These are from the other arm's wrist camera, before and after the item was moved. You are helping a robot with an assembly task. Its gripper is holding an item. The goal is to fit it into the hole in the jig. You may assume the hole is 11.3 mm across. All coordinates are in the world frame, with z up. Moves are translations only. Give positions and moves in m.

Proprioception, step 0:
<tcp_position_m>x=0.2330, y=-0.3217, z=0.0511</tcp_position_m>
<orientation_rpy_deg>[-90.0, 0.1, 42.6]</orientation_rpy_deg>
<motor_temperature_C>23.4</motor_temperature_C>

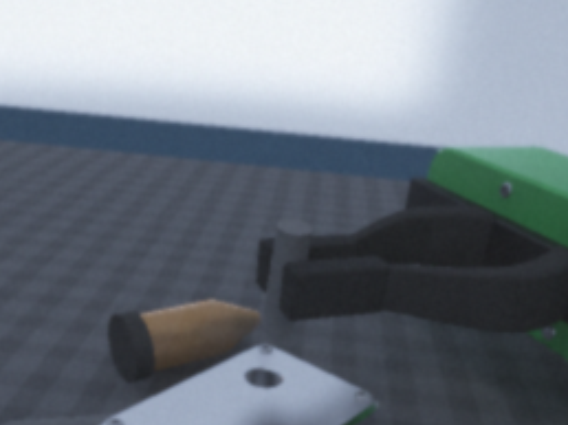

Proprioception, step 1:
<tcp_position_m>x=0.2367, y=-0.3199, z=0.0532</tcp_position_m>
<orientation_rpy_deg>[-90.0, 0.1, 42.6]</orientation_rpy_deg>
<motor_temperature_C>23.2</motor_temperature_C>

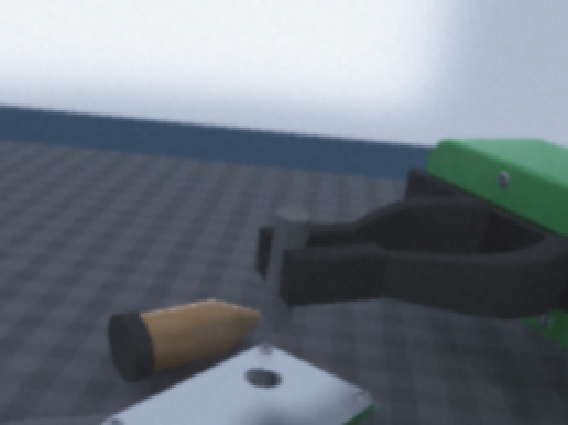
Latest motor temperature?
23.2 C
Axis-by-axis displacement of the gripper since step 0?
x=0.0037, y=0.0018, z=0.0021
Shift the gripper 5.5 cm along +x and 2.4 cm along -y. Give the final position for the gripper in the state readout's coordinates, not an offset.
x=0.2917, y=-0.3439, z=0.0532
